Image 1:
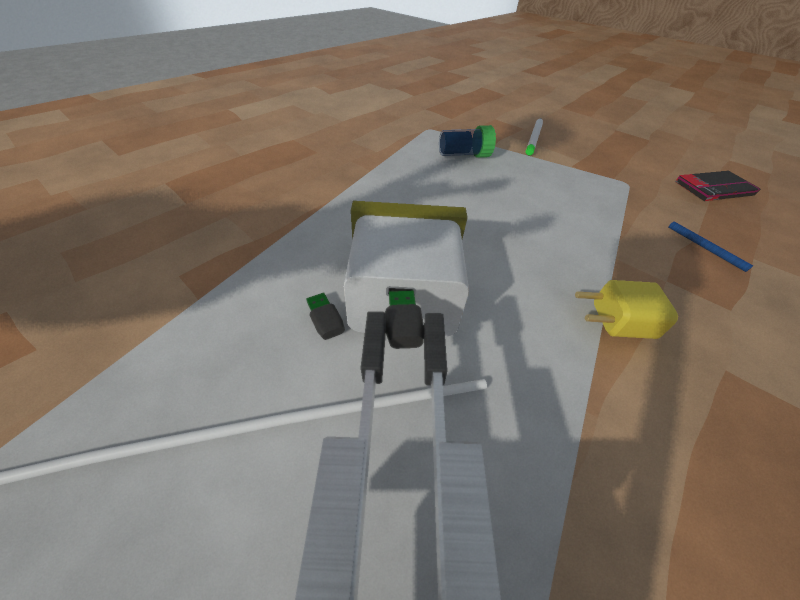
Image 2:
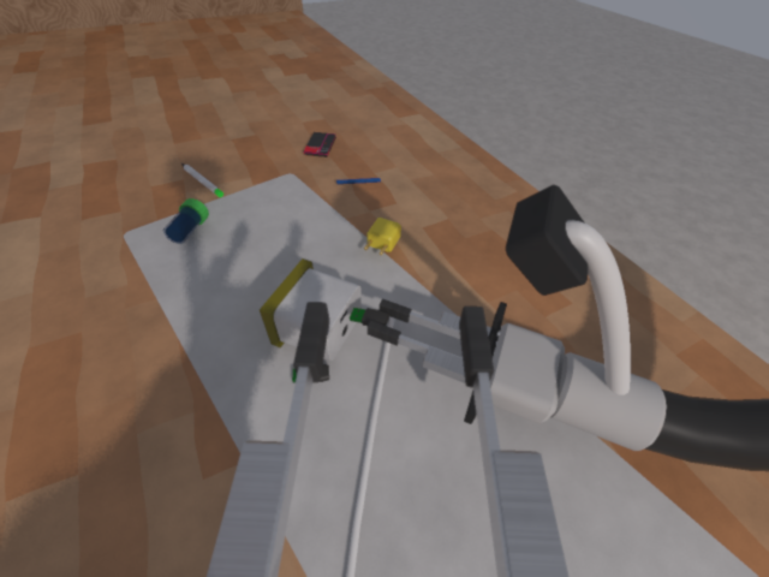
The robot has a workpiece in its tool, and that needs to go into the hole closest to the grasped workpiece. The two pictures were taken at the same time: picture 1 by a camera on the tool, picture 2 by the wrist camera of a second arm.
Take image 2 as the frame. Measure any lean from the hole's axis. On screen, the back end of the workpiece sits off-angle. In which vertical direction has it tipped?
Up
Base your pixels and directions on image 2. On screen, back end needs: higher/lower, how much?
Lower, 9°
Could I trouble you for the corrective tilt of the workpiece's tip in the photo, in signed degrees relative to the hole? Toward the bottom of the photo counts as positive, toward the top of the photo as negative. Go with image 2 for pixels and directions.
-9°
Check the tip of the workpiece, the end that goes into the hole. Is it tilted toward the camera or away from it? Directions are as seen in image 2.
Away from it
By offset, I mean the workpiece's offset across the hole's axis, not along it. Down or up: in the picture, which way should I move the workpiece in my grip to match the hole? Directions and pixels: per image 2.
down
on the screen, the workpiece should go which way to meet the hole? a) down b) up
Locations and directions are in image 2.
a
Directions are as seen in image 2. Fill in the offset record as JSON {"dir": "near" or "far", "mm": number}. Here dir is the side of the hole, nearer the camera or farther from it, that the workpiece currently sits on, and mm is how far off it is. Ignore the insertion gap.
{"dir": "near", "mm": 5.6}
